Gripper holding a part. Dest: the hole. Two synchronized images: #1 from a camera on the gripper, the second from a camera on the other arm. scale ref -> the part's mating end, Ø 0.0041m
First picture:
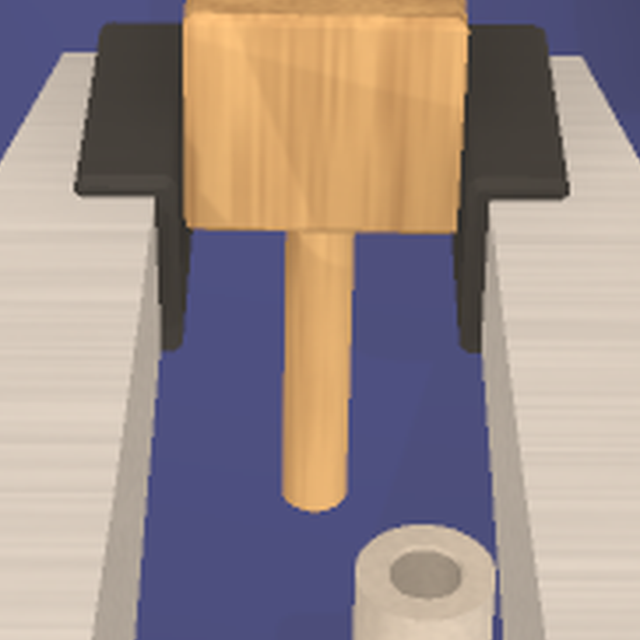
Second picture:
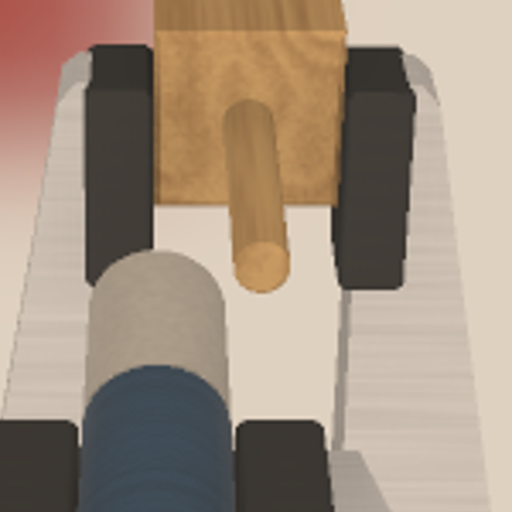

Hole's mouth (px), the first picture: [425, 571]
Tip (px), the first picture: [314, 496]
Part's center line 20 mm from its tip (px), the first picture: [320, 233]
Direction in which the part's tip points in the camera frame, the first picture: [-0.03, 0.85, 0.52]
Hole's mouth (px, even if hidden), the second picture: [157, 312]
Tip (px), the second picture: [262, 271]
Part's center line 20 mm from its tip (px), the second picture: [250, 147]
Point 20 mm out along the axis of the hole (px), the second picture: [157, 188]
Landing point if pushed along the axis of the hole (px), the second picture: [266, 313]
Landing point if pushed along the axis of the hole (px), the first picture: [313, 571]
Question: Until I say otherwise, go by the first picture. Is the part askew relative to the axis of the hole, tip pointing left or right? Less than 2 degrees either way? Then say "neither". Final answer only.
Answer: neither
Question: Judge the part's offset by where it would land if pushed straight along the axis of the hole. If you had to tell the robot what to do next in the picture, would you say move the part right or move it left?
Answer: I'd say move it right.
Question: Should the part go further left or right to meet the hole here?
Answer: right
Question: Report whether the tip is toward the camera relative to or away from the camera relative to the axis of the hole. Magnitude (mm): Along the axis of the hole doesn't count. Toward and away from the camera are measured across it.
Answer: 0.4 mm toward
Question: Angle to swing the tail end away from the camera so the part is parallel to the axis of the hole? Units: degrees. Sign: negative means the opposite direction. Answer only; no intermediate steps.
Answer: -2
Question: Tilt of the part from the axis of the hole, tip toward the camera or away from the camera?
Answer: Toward
